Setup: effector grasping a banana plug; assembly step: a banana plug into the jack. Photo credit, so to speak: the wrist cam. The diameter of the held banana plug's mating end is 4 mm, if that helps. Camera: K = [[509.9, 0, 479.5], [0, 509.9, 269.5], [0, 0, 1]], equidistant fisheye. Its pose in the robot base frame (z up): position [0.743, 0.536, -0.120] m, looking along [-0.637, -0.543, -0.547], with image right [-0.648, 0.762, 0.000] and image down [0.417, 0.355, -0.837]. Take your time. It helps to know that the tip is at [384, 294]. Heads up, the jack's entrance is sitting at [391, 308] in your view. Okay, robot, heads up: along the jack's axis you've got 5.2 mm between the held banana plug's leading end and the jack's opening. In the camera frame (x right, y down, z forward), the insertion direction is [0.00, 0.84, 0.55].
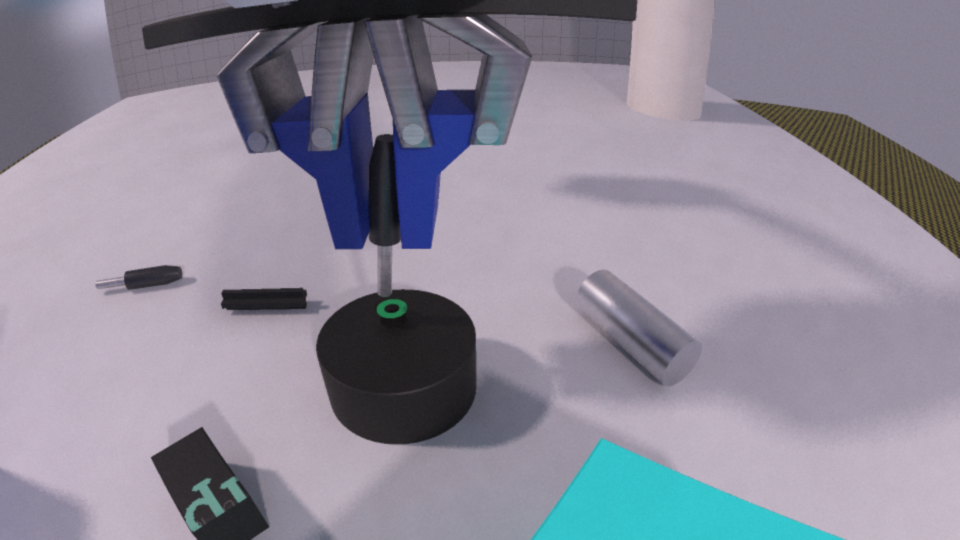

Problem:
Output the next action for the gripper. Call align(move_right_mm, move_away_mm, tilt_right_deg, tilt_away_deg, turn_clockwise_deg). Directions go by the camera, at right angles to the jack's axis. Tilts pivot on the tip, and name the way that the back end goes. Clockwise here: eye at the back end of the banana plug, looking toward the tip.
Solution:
align(1.5, -0.2, -6, 2, 0)

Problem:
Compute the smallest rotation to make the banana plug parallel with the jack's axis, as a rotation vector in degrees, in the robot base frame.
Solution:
[5, 4, 0]

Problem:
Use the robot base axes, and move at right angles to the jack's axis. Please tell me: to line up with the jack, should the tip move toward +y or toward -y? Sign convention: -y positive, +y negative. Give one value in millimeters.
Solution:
-1.0

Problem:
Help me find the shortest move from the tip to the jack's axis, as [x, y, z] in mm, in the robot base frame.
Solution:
[-1.1, 1.0, 0.0]

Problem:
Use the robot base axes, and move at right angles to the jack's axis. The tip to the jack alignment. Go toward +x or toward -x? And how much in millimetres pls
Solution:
-x, 1.1 mm

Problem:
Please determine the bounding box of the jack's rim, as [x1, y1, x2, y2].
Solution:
[384, 303, 399, 313]

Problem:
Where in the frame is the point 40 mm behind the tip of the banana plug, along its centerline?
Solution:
[386, 158]

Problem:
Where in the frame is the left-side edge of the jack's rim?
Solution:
[384, 309]

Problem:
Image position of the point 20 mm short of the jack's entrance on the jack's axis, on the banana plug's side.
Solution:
[384, 247]

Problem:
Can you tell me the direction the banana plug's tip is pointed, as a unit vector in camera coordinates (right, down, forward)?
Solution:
[-0.11, 0.83, 0.55]

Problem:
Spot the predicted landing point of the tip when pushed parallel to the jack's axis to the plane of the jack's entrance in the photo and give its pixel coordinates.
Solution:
[386, 308]
